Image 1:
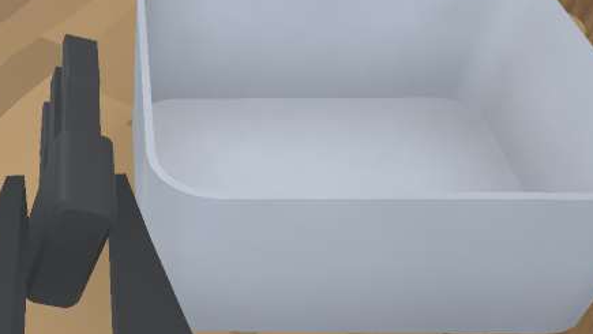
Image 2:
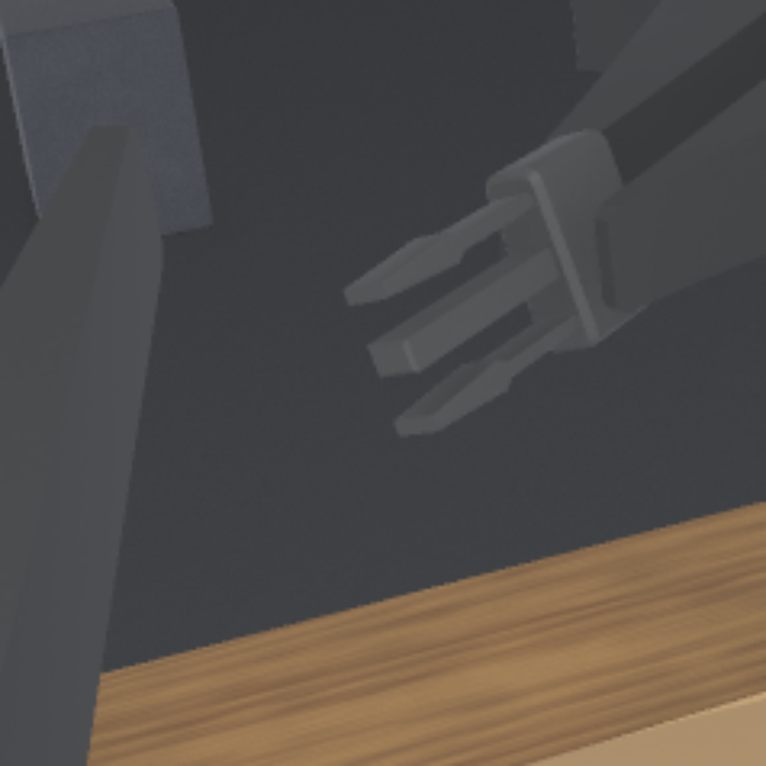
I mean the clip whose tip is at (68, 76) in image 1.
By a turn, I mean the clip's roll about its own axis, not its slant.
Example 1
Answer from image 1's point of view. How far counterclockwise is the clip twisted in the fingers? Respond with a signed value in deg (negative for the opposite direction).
-17

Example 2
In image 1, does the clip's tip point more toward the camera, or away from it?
away

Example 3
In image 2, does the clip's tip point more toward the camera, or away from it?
toward

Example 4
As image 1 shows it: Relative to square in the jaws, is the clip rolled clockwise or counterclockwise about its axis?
clockwise

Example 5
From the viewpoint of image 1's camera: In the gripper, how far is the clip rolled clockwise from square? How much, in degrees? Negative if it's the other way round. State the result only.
17

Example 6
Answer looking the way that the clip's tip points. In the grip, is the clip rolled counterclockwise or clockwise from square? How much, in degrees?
clockwise, 17 degrees
